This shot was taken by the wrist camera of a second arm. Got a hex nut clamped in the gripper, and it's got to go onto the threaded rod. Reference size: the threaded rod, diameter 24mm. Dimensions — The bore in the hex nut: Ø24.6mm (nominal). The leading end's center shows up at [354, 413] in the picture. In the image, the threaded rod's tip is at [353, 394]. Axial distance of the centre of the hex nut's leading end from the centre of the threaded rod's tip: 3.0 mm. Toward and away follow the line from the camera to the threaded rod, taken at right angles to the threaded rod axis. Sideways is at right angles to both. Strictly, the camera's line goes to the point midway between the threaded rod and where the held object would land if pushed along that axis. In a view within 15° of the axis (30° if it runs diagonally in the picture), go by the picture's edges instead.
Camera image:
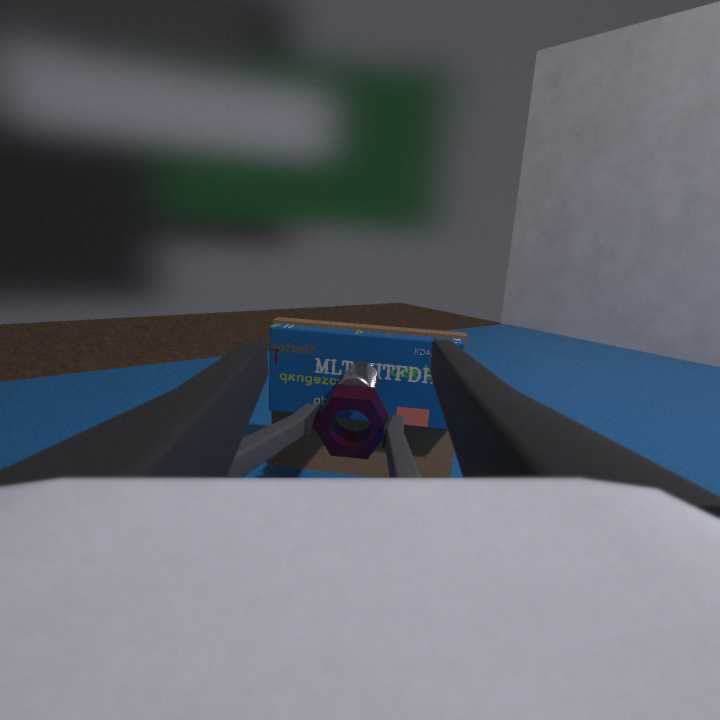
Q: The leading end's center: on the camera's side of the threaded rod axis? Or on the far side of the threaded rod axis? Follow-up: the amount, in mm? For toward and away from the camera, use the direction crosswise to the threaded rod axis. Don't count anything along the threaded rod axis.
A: 10.1 mm to the far side
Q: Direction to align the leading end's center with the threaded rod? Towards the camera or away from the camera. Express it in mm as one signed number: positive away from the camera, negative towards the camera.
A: -10.1
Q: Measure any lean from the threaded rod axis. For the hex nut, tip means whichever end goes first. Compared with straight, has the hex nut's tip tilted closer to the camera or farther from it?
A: Closer to the camera.
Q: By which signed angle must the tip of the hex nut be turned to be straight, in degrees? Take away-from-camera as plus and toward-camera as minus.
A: +3.8°
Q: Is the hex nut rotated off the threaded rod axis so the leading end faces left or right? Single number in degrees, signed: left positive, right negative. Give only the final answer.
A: +3.5
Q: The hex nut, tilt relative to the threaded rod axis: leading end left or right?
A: Left
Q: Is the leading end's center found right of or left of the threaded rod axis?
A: Right
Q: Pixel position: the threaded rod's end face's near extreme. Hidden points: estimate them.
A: [360, 379]
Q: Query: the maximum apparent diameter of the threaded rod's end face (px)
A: 35
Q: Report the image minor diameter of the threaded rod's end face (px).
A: 33
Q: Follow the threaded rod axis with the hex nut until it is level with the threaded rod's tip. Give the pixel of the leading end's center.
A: [355, 412]
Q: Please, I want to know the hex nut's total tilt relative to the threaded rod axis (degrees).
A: 5.1
